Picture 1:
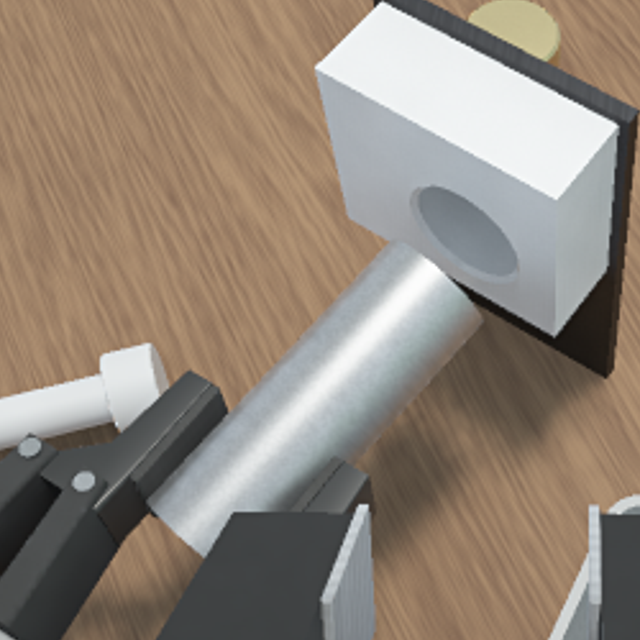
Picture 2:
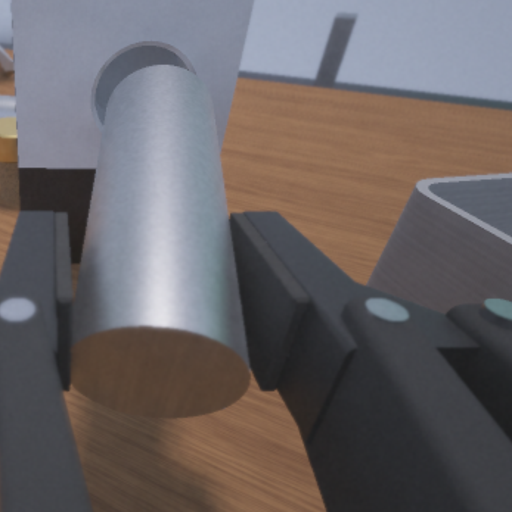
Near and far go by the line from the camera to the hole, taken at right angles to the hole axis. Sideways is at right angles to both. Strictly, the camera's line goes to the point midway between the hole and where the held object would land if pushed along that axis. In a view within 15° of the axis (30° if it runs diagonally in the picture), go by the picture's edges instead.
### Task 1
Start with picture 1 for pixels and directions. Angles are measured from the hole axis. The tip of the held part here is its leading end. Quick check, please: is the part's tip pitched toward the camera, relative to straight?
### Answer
Yes

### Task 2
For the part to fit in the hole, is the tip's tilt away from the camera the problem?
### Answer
No

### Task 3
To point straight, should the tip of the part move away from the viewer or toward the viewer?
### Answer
away

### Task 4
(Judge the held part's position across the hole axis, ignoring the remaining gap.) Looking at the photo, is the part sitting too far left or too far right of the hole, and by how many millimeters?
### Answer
Too far right, 2.1 mm

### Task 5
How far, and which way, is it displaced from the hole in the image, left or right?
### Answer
2.1 mm right

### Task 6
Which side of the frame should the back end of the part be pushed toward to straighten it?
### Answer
Right
